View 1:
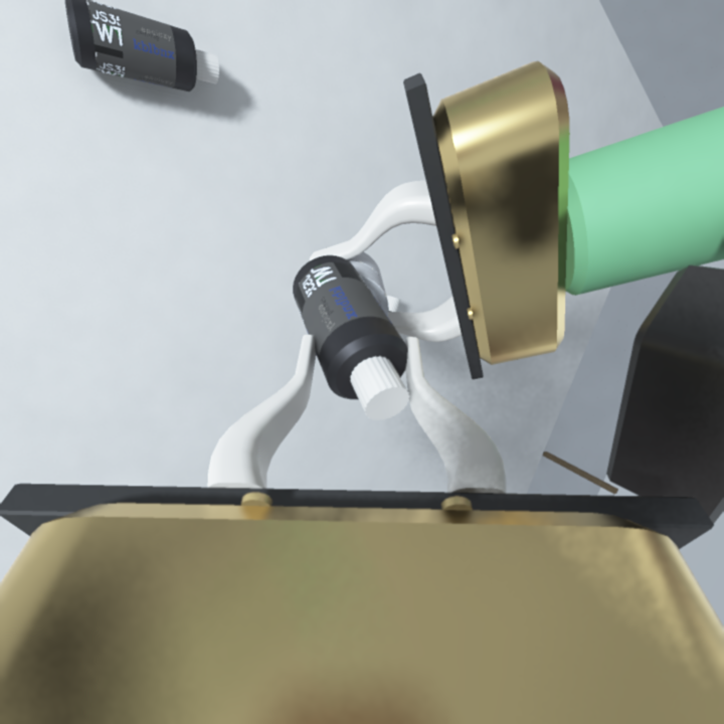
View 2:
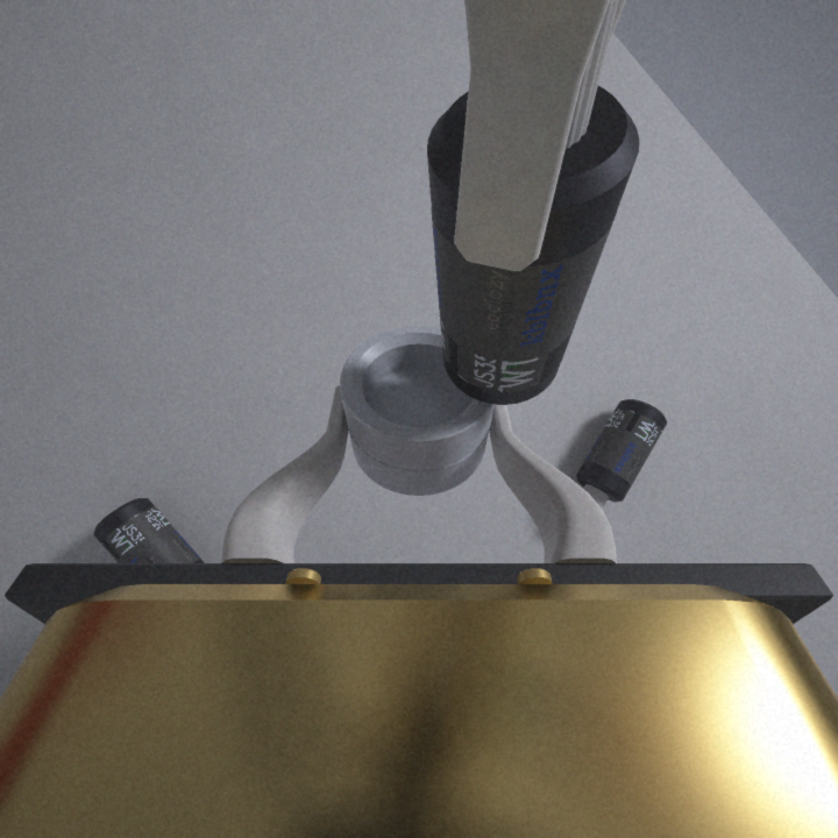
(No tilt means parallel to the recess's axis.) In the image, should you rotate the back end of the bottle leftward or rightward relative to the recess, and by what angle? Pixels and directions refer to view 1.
Leftward, 14.0°
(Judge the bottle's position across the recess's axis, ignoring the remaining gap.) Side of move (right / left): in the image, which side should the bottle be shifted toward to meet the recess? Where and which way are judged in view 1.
Right
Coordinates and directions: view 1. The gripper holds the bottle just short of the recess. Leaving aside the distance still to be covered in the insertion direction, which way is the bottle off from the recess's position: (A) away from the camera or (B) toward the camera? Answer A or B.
B
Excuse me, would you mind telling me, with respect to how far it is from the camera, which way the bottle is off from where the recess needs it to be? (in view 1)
Too near the camera
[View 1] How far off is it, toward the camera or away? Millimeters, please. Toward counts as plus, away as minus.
+16.7 mm
